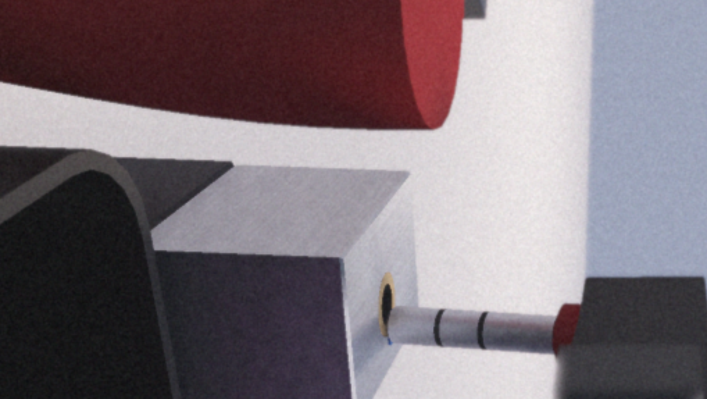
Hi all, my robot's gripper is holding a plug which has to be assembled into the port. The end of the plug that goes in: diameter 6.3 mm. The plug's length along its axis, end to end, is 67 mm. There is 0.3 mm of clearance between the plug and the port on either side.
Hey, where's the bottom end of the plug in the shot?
[391, 324]
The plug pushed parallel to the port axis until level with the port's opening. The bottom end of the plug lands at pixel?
[387, 324]
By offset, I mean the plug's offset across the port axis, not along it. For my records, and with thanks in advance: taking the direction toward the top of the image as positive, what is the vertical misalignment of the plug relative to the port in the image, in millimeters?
-3 mm
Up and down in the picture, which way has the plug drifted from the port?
Down
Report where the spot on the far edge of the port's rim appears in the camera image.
[392, 304]
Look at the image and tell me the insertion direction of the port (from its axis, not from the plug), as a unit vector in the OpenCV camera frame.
[-1.00, -0.04, 0.04]
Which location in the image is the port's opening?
[386, 304]
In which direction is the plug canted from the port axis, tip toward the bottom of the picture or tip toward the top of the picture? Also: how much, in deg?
1° up
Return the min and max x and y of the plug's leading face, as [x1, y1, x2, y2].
[385, 311, 397, 337]
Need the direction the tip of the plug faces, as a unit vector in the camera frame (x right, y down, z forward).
[-0.97, -0.06, 0.25]
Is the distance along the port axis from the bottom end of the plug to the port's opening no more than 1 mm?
yes
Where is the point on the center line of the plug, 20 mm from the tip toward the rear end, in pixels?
[504, 331]
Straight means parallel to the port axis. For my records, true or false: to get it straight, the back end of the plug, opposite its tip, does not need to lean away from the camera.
False
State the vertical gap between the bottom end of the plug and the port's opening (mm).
1
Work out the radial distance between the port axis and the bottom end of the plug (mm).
3
